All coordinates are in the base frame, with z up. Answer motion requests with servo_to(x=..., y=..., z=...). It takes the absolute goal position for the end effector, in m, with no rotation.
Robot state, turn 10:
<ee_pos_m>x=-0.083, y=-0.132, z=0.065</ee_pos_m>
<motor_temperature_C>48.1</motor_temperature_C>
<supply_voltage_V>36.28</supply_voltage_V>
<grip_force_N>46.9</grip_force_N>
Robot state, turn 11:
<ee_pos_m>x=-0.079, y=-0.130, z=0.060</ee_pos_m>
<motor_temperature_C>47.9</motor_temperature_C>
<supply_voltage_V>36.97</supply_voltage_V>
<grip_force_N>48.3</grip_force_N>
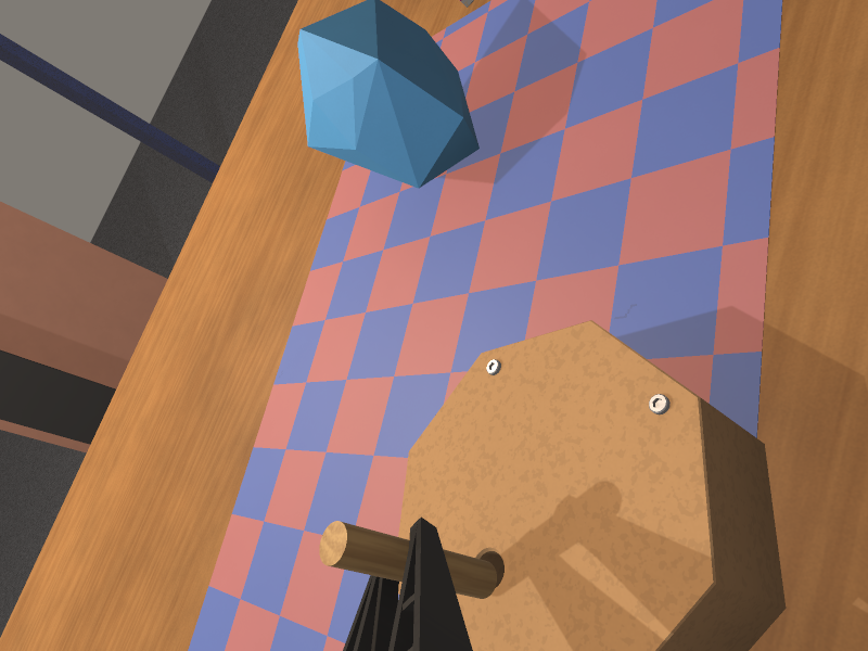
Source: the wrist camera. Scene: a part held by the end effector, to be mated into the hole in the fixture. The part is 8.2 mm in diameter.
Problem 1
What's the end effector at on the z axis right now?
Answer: 0.060 m

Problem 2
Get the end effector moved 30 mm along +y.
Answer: servo_to(x=-0.079, y=-0.100, z=0.060)

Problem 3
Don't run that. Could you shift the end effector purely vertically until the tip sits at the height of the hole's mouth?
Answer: servo_to(x=-0.079, y=-0.130, z=0.057)

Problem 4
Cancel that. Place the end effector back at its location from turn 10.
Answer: servo_to(x=-0.083, y=-0.132, z=0.065)
